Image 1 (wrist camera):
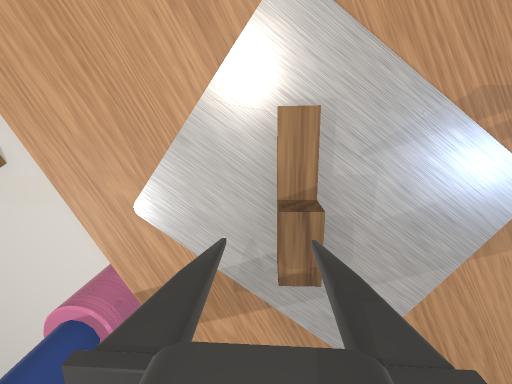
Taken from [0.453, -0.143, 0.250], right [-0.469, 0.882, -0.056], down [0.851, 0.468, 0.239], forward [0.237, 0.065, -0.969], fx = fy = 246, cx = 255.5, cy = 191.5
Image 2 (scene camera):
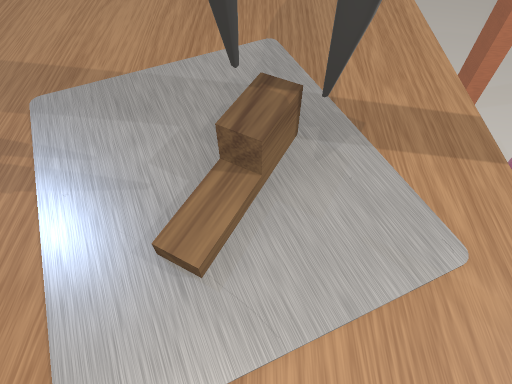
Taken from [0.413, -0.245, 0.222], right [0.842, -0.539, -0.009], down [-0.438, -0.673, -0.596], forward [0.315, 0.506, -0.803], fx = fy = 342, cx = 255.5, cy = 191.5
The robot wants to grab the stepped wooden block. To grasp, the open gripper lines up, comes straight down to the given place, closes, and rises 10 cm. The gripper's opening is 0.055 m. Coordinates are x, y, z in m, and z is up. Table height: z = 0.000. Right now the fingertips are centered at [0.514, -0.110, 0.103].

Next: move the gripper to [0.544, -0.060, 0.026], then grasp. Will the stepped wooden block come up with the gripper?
Yes.

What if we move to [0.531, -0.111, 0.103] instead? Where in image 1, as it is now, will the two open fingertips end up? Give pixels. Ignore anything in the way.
[213, 259] and [296, 262]

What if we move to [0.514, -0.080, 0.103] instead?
[266, 261] and [351, 263]
